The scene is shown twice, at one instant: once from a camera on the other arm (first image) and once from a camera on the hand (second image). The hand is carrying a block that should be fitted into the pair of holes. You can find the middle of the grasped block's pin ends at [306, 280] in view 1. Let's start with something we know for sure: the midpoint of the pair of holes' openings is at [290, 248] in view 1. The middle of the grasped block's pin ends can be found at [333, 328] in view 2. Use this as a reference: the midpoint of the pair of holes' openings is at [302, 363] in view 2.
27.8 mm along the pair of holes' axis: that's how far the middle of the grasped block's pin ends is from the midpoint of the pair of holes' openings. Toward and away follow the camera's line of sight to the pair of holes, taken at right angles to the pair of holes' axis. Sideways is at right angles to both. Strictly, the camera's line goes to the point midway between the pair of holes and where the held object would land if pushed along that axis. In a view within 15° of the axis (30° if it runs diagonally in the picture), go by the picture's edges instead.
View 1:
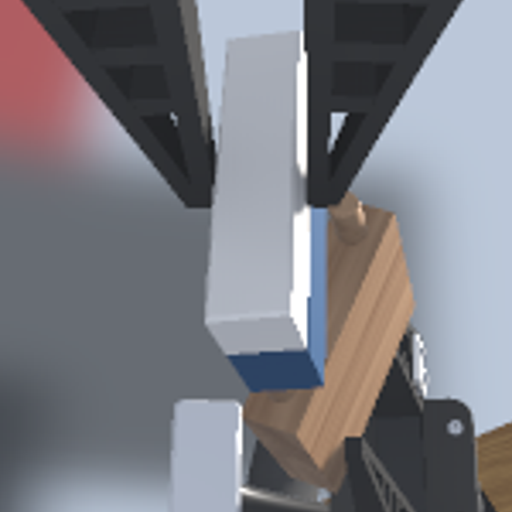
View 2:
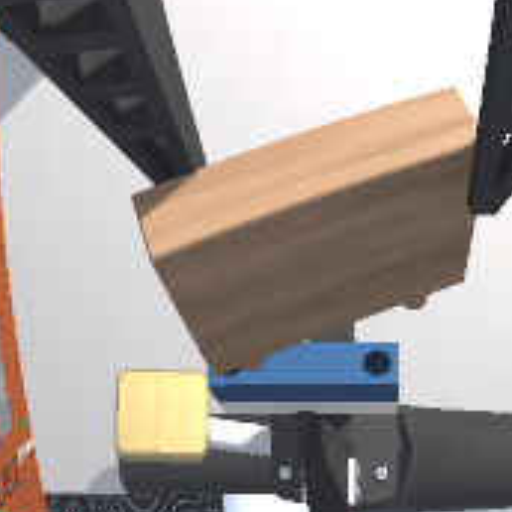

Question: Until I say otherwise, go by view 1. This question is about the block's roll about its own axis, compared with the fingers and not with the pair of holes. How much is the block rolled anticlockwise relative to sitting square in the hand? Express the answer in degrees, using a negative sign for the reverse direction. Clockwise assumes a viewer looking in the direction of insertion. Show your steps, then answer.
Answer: Across its leading end, its midline runs from [291, 276] to [320, 284]
Square in the fingers, that would run from [290, 281] to [321, 279]
So it's rolled about 23° anticlockwise
Answer: 23
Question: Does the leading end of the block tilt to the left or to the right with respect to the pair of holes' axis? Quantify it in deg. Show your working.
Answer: Leading end at [306, 280]
50 mm back along its center line: [349, 379]
If it were straight, that would be at [345, 380]
The difference has a component of 4.5 px to the right
At about 4.23 px/mm, that's 4.5 / 4.23 = 1.1 mm
Its rear end leans asin(1.1 / 50) = 1° that way, so its leading end points to the left
Answer: 1° left
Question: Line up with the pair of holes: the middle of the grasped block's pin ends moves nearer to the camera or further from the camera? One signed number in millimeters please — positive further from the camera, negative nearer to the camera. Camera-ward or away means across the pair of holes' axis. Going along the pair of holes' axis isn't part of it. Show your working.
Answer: View 1: leading end at [306, 280], pair of holes at [290, 248]
View 2: leading end at [333, 328], pair of holes at [302, 363]
Let g be the gap along the axis, d the offset away from view 1's camera, and s the offset to the right in view 1
s ≈ 0.4 mm
In view 1 it looks 6.6 mm out along the axis: 0.54 g - 0.84 d = 6.6
In view 2 it looks 8.2 mm across the axis (right is positive): 0.8 d + 0.6 s = 8.2
Solving: g = 27.7 mm, d = 9.9 mm
Answer: -9.9
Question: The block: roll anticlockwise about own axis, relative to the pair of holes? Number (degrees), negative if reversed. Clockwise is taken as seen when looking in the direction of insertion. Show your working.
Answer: Across its leading end, its midline runs from [291, 276] to [320, 284]
Matched to the pair of holes, that would run from [290, 281] to [321, 279]
So it's rolled about 23° anticlockwise
Answer: 23
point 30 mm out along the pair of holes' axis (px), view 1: [323, 330]
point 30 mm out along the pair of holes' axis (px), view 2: [287, 311]
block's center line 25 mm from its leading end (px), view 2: [324, 269]
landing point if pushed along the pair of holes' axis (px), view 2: [341, 374]
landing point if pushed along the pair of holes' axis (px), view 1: [274, 199]
